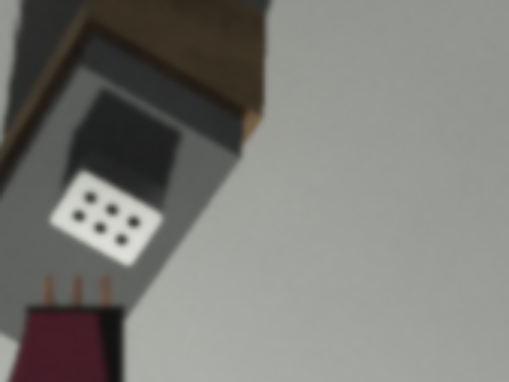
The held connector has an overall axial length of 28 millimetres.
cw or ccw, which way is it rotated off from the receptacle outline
ccw
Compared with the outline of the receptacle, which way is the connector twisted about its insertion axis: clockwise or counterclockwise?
It's twisted counterclockwise.
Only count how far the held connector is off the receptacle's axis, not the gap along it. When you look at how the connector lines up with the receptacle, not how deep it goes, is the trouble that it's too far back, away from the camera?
No
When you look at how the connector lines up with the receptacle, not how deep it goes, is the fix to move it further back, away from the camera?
Yes
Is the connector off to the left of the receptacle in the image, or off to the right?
It's off to the left.
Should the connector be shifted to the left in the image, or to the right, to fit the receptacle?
It should be shifted to the right.
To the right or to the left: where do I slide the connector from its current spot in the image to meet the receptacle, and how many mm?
To the right, 1.1 mm
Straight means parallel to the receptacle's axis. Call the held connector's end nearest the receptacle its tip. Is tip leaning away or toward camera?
toward
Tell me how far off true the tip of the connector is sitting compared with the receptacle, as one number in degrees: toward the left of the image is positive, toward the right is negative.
10°
